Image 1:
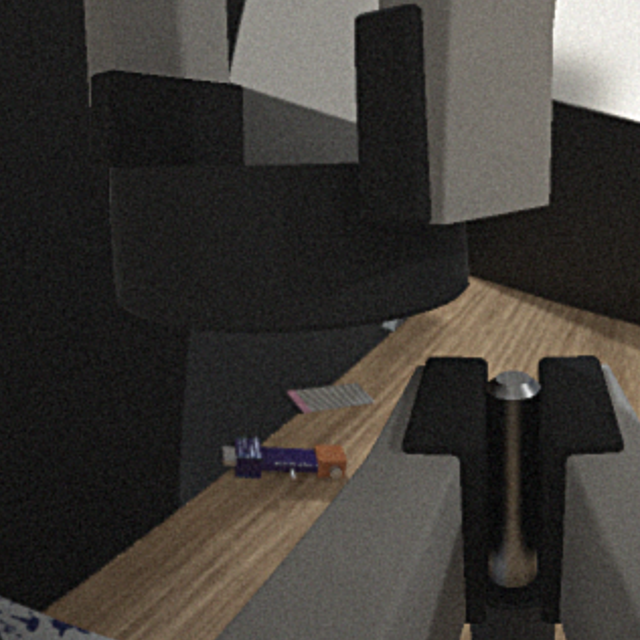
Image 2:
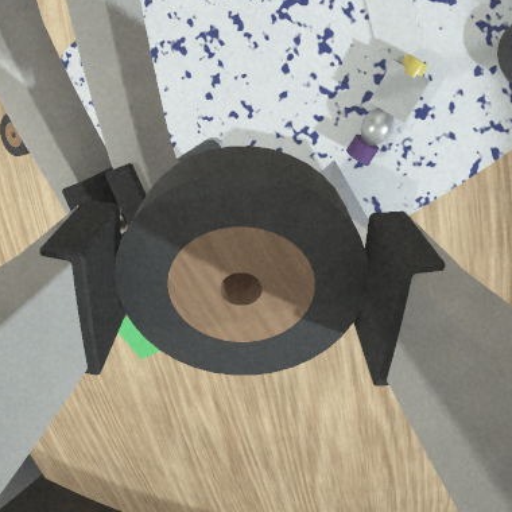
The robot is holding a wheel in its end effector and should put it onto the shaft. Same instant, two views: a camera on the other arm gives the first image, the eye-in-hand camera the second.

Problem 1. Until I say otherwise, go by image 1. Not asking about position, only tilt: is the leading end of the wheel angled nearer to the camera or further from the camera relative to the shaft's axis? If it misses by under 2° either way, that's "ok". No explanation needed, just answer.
nearer
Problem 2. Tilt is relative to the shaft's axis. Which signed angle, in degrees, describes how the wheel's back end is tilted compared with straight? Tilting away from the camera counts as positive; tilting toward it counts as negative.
+10°
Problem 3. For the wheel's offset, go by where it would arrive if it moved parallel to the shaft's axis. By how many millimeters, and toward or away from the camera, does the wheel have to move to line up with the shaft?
17.8 mm toward the camera.
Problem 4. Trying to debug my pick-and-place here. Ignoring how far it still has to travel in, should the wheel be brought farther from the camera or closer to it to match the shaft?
Closer
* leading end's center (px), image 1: (293, 294)
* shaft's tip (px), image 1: (512, 378)
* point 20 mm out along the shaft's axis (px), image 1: (512, 194)
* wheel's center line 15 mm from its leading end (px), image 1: (285, 175)
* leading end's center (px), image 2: (242, 245)
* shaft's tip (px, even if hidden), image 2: (112, 225)
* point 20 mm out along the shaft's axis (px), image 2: (70, 255)
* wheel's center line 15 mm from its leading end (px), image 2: (241, 286)
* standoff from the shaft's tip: 3.9 mm
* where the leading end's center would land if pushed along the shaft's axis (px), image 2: (245, 239)
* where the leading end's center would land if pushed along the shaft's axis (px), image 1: (295, 322)
